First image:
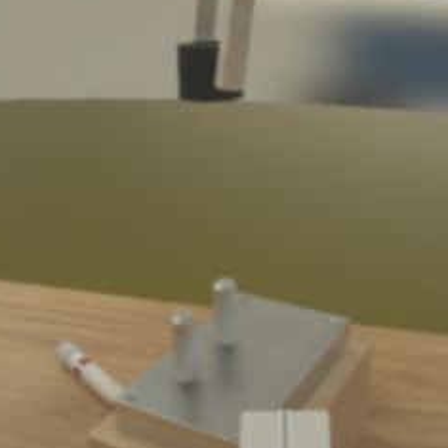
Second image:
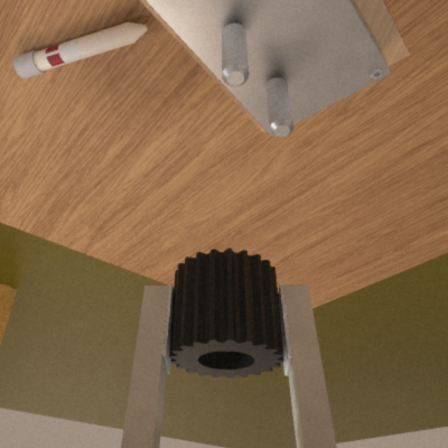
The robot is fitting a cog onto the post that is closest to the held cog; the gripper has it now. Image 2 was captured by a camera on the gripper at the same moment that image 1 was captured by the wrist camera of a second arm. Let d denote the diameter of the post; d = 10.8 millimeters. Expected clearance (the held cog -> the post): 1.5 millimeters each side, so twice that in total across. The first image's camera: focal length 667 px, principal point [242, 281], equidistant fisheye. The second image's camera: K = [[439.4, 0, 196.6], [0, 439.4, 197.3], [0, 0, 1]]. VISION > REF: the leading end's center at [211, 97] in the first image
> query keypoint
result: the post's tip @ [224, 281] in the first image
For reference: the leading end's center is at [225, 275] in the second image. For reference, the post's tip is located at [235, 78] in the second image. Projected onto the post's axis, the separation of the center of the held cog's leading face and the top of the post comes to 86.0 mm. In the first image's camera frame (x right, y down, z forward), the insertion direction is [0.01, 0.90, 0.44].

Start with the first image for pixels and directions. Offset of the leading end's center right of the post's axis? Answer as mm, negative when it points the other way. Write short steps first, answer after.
Leading end at [211, 97], post at [224, 281]
Gap along the axis ≈ 86.0 mm
Pushed straight on, it lands at [216, 278]
Its miss has a component of 7.6 px left
Scale that way ≈ 2.14 px/mm
Offset = 7.6 / 2.14 = 3.6 mm
Answer: -3.6

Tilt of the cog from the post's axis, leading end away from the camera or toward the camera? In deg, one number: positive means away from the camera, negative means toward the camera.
0

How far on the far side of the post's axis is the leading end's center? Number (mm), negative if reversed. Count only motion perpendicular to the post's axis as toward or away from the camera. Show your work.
The first image: leading end at [211, 97], post at [224, 281]
The second image: leading end at [225, 275], post at [235, 78]
Let g be the gap along the axis, d the offset away from the first image's camera, and s the offset to the right in the first image
s ≈ -3.6 mm
In the first image it looks 78.8 mm out along the axis: 0.9 g + 0.44 d = 78.8
In the second image it looks -4.9 mm across the axis (right is positive): -0.9 d + 0.43 s = -4.9
Solving: g = 85.7 mm, d = 3.7 mm
Answer: 3.7
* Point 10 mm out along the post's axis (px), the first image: [224, 262]
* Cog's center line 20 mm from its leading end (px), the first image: [210, 50]
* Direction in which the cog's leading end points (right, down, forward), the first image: [0.01, 0.90, 0.44]
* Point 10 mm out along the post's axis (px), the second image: [236, 94]
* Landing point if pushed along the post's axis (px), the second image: [223, 82]
